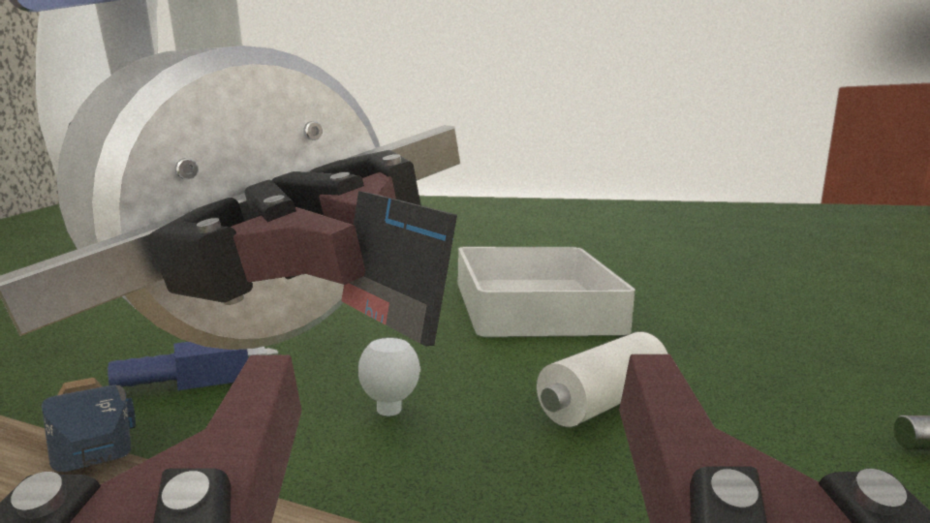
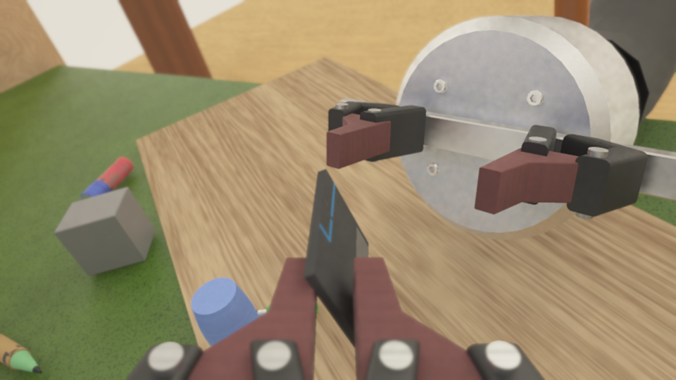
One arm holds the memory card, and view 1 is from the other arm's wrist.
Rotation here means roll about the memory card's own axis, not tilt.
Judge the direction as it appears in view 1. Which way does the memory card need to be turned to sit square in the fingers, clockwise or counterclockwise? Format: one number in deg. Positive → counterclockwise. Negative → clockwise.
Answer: 25
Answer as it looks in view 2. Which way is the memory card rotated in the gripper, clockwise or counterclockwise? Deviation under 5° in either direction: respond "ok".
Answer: counterclockwise
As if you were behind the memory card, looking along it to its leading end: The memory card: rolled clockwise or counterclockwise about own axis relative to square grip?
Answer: counterclockwise
